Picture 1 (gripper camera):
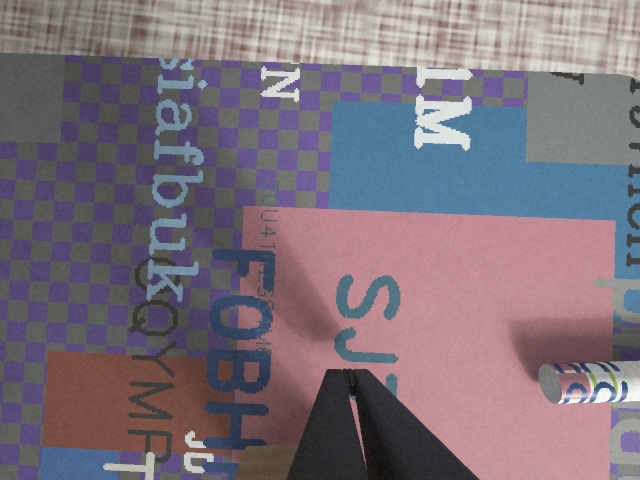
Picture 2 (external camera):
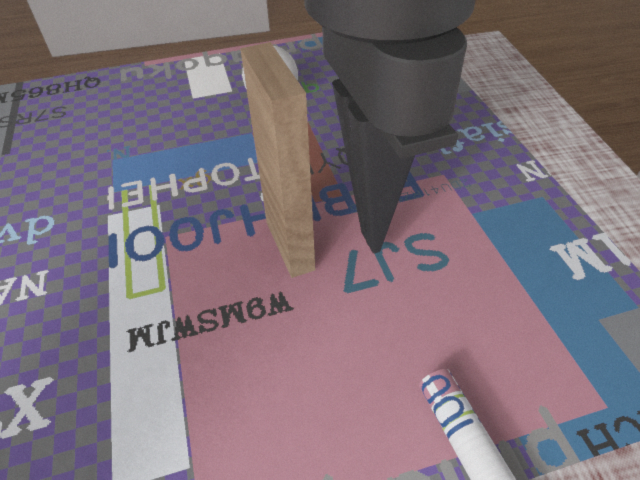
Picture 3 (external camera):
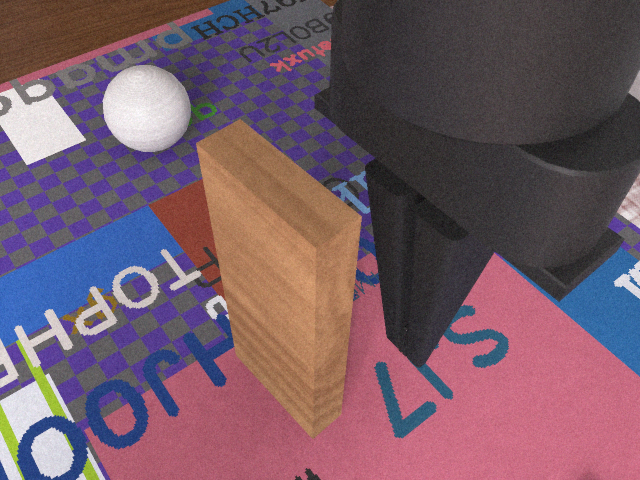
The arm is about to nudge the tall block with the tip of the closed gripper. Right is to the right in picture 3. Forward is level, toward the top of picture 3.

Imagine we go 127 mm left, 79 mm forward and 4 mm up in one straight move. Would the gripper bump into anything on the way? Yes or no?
Yes
